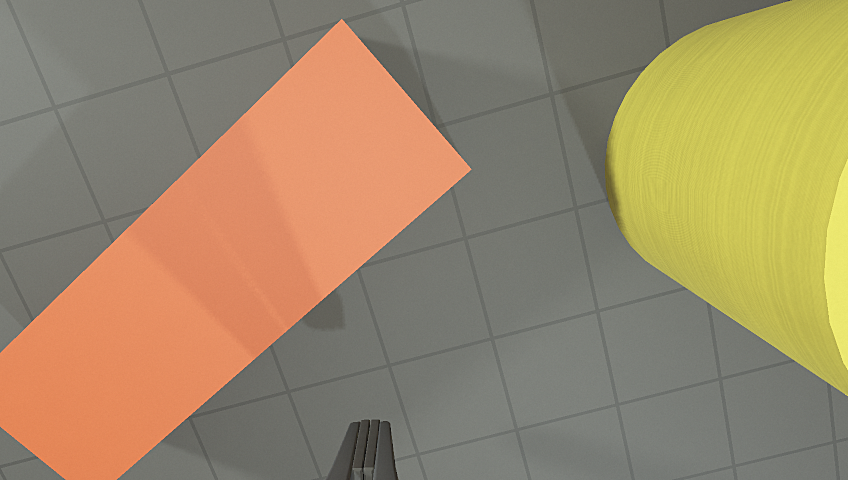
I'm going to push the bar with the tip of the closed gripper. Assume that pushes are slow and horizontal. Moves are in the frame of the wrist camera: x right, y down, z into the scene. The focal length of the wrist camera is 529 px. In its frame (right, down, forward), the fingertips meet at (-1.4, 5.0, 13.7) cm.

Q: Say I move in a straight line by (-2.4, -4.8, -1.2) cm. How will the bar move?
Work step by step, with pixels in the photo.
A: The push goes from (371, 432) to (264, 245).
In the photo, it goes mostly up.
The center of mass is at (224, 269). Projected to the push's height, it's at (212, 278).
The push's line passes right of the center of mass.
Pushing up, right of the center of mass, turns it counterclockwise.
Answer: It slides, and turns counterclockwise by about 20° (seen from above).

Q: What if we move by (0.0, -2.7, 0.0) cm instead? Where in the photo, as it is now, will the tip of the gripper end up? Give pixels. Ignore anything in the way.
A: (371, 327)

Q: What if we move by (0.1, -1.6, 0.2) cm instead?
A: (376, 369)
